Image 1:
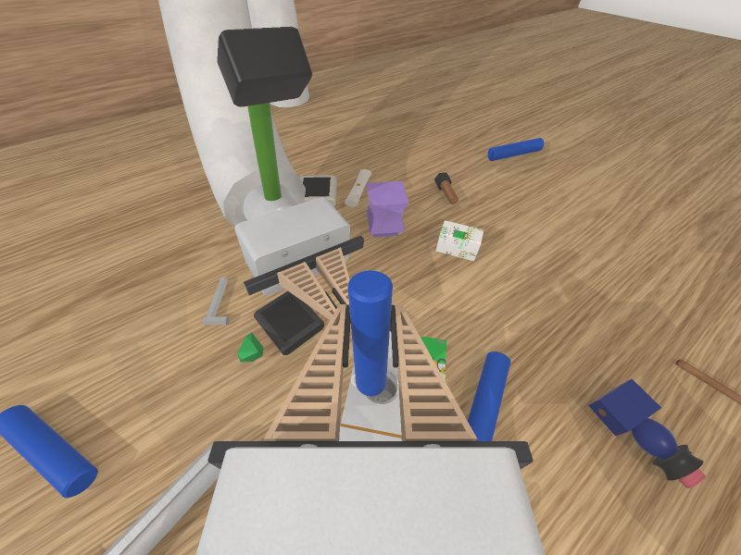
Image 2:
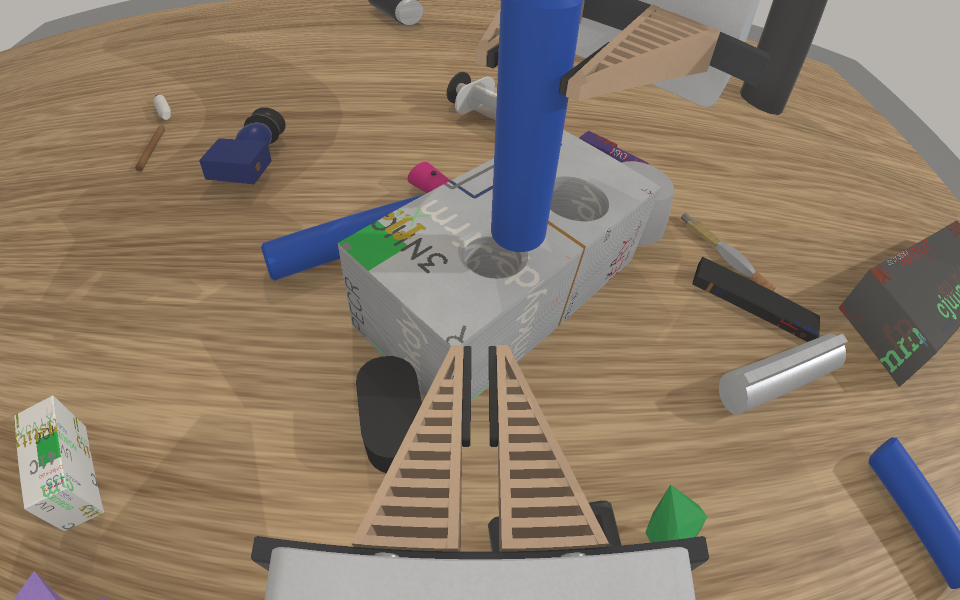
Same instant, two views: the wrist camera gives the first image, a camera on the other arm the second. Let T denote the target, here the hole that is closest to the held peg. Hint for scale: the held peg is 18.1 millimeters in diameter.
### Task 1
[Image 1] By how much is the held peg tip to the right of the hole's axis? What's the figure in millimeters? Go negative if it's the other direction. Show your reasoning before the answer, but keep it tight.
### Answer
Leading end at (371, 382), hole at (381, 383)
Gap along the axis ≈ 10.9 mm
Pushed straight in, it lands at (371, 388)
Its miss has a component of 10.4 px to the left
Scale that way ≈ 1.61 px/mm
Offset = 10.4 / 1.61 = 6.5 mm
Final answer: -6.5

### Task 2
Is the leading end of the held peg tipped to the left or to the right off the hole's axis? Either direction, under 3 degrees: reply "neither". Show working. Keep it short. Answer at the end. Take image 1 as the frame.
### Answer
Leading end at (371, 382)
50 mm back along its center line: (370, 332)
If it were straight, that would be at (371, 345)
The difference has a component of 1.2 px to the left
At about 2.13 px/mm, that's 1.2 / 2.13 = 0.6 mm
Its back end leans asin(0.6 / 50) = 1° that way, so its leading end points to the right
Final answer: neither

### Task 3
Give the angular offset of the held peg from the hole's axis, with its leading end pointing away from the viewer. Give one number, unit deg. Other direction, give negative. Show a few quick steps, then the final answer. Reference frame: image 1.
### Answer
If it were straight, the held peg would be seen about 19° from end-on
It's seen about 26° from end-on
Its back end leans 26 - 19 = 7° away from the viewer, so its leading end points toward the viewer
Final answer: -7

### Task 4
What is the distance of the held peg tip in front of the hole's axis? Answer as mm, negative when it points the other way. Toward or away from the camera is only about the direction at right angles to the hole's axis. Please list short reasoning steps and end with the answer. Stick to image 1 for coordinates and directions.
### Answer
Image 1: leading end at (371, 382), hole at (381, 383)
Image 2: leading end at (518, 233), hole at (493, 252)
Let g be the gap along the axis, d the offset away from image 1's camera, and s the offset to the right in image 1
s ≈ -6.5 mm
In image 1 it looks 0.2 mm out along the axis: 0.32 g + 0.95 d + 0.05 s = 0.2
In image 2 it looks 7.4 mm out along the axis: 0.71 g - 0.6 d + 0.36 s = 7.4
Solving: g = 11.0 mm, d = -3.2 mm
Final answer: 3.2

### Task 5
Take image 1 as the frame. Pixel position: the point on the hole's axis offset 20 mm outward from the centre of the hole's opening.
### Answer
(382, 372)

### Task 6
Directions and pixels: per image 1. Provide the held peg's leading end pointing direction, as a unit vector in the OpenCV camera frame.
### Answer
[0.00, 0.72, 0.70]

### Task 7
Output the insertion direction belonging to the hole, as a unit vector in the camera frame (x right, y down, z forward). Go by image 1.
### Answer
[0.00, 0.62, 0.79]

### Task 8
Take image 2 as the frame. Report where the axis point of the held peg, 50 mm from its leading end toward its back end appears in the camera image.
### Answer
(531, 107)

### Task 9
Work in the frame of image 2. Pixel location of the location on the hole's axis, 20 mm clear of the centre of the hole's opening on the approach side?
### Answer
(499, 208)

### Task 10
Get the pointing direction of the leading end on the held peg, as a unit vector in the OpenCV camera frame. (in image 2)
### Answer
[-0.01, 0.55, 0.84]

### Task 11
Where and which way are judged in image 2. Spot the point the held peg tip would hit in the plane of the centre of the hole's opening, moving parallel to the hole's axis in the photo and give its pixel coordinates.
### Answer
(513, 256)
